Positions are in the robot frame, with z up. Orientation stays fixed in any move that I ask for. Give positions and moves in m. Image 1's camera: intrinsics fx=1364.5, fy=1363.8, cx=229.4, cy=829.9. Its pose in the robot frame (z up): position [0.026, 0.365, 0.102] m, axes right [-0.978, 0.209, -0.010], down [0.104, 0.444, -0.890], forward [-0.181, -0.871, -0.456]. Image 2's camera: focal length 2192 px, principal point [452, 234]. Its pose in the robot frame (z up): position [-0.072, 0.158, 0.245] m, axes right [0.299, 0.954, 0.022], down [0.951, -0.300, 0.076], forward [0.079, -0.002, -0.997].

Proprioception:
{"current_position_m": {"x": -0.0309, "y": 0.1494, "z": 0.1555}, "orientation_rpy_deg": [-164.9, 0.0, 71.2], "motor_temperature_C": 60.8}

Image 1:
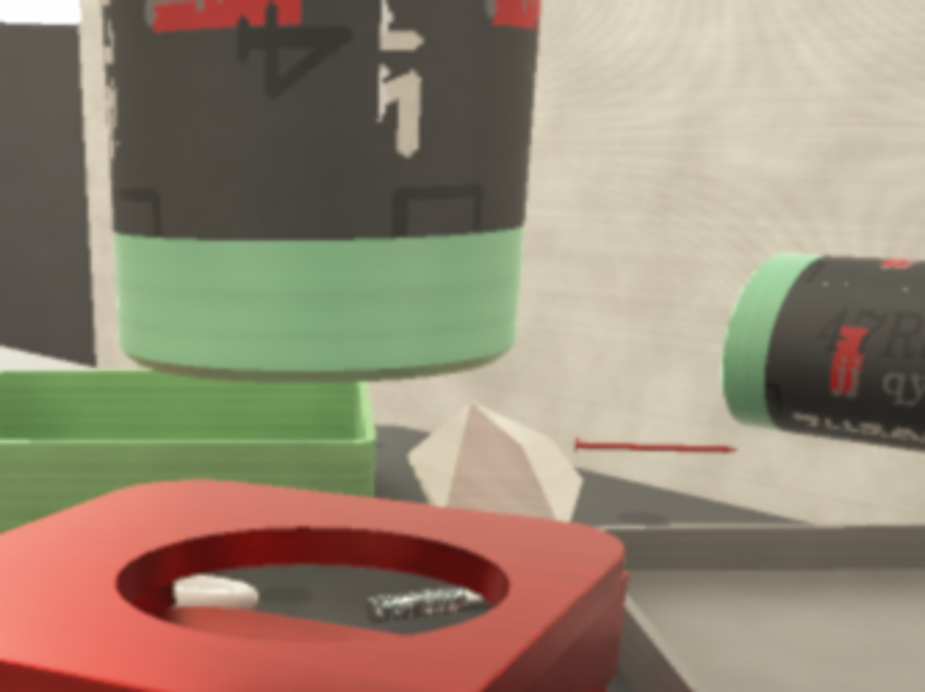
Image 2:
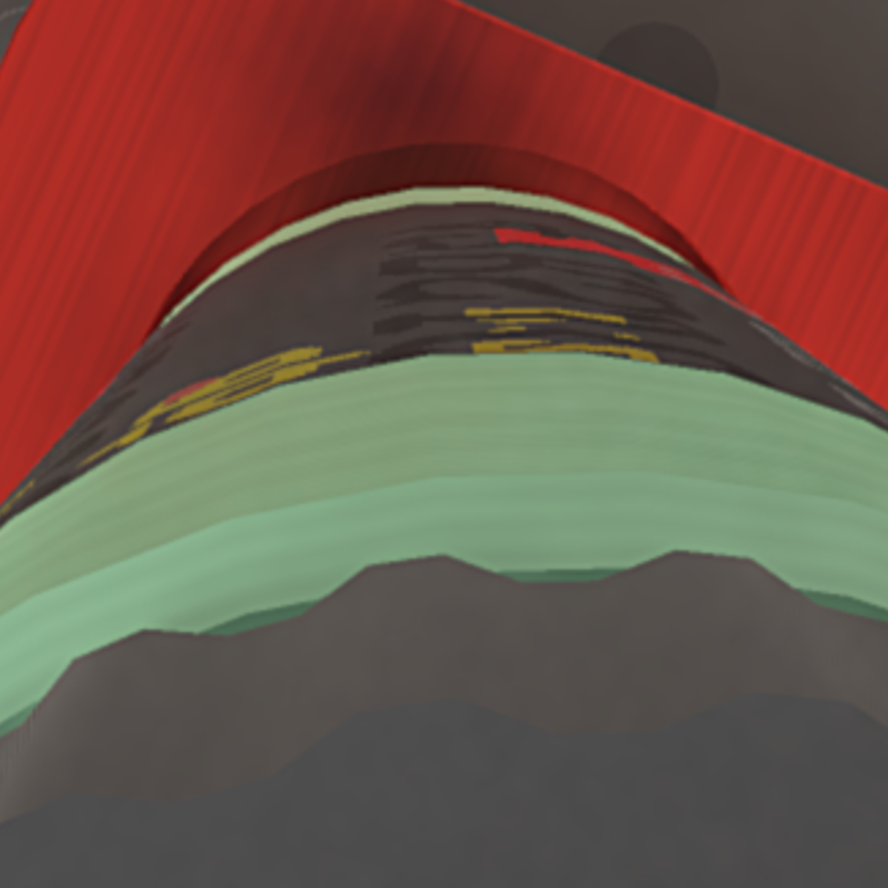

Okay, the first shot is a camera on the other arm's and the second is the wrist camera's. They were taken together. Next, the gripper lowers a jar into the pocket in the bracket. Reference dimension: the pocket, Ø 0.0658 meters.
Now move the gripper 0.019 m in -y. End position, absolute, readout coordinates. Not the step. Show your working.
Now at {"x": -0.0309, "y": 0.1494, "z": 0.1555}
Move by {"x": 0.0000, "y": -0.0190, "z": 0.0000}
x: -0.0309 + 0.0000 = -0.0309
y: 0.1494 - 0.0190 = 0.1304
z: 0.1555 + 0.0000 = 0.1555
Answer: {"x": -0.0309, "y": 0.1304, "z": 0.1555}
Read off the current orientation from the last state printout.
[-164.9, 0.0, 71.2]
